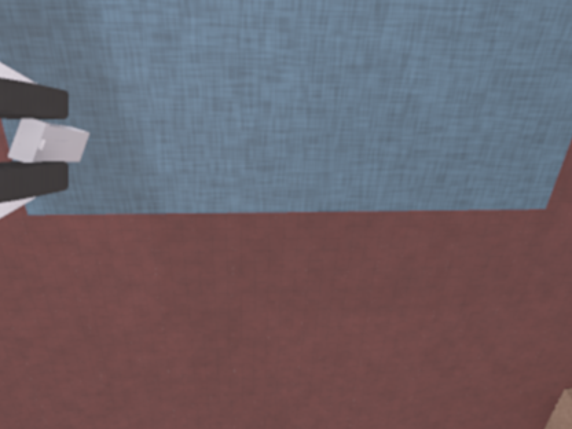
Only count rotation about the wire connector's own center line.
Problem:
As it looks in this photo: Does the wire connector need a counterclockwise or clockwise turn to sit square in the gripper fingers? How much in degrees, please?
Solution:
17.8 degrees counterclockwise

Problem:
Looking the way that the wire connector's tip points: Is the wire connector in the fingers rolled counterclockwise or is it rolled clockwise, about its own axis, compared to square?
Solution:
Clockwise

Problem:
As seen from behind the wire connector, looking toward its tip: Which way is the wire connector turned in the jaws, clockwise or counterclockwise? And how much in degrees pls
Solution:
17.8 degrees clockwise

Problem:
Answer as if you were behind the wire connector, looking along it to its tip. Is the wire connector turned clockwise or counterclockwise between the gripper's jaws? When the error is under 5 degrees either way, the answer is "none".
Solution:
Clockwise
